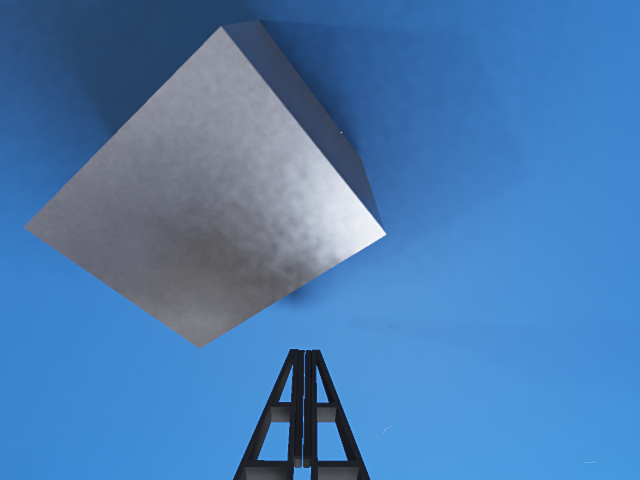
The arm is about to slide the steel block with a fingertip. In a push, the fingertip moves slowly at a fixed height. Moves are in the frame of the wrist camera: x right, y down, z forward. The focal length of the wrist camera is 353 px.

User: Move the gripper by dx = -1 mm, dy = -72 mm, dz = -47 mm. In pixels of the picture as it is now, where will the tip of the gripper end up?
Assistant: (291, 123)

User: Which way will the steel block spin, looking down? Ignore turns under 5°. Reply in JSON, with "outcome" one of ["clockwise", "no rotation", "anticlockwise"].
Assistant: {"outcome": "anticlockwise"}
